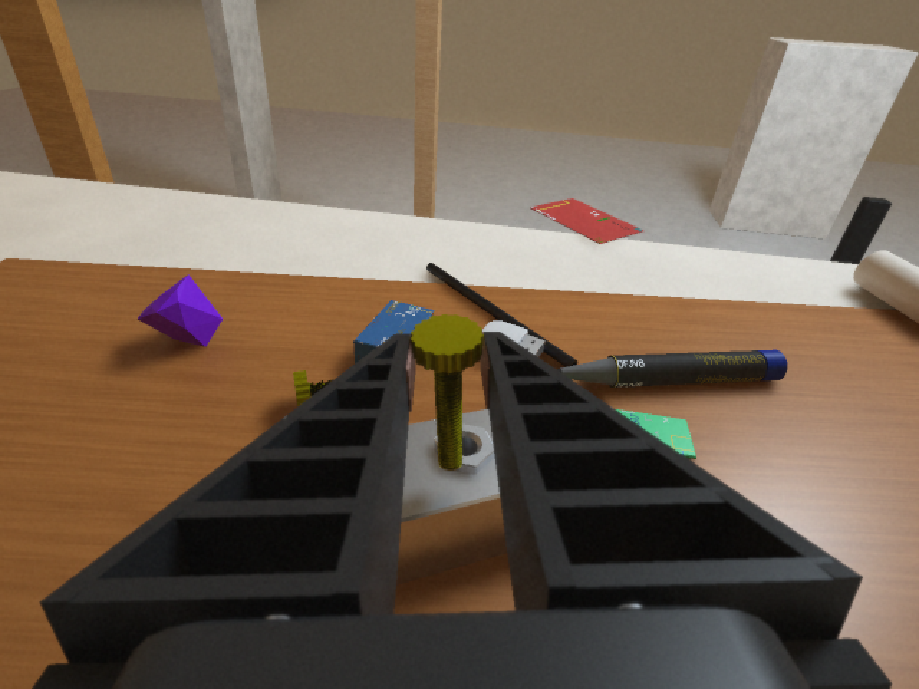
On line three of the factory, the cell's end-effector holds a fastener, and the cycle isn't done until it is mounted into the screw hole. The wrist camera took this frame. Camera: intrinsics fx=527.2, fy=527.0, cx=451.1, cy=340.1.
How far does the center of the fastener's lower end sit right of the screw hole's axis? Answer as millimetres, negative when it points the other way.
-4
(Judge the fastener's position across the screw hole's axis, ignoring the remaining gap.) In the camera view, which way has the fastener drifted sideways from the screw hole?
To the left
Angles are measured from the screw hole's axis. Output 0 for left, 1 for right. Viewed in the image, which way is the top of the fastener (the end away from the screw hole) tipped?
0
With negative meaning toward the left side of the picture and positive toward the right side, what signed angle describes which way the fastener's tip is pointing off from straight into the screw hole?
+4°
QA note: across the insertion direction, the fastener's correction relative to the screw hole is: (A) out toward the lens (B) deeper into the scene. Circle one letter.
B
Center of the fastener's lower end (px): (450, 461)
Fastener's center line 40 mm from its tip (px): (447, 360)
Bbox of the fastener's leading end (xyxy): [438, 452, 462, 471]
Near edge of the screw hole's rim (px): (464, 453)
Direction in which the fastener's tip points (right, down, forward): [0.02, 0.82, 0.57]
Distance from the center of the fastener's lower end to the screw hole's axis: 17 mm
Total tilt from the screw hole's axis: 4°
